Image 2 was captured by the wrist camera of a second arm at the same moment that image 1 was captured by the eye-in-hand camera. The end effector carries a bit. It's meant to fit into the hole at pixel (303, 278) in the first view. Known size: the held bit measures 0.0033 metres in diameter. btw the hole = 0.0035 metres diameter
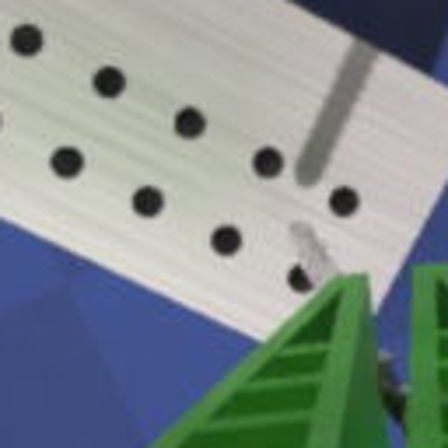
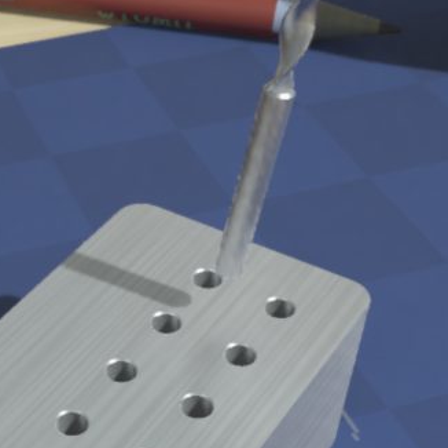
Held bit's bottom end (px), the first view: [300, 233]
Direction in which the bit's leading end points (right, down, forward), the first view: [-0.26, -0.33, 0.91]
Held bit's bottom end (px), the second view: [227, 271]
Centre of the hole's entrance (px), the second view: [279, 307]
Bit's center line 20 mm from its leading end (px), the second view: [271, 117]
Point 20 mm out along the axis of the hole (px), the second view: [304, 165]
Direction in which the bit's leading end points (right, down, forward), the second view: [-0.08, 0.71, 0.70]
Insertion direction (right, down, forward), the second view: [0.04, 0.70, 0.71]
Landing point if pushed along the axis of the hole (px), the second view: [222, 312]
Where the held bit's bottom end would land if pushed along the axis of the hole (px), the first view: [290, 220]
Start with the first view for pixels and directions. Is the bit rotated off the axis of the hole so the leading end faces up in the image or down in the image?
Up
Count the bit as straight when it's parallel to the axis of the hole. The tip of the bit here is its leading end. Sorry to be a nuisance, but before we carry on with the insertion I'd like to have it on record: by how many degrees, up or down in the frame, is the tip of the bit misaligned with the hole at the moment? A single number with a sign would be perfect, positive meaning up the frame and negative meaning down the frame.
+7°
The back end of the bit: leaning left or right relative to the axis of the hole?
Right
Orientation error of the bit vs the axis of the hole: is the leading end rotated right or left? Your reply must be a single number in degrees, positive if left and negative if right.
2
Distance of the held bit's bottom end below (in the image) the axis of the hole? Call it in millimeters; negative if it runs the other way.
-7
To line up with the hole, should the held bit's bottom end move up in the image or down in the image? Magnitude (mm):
7 mm down
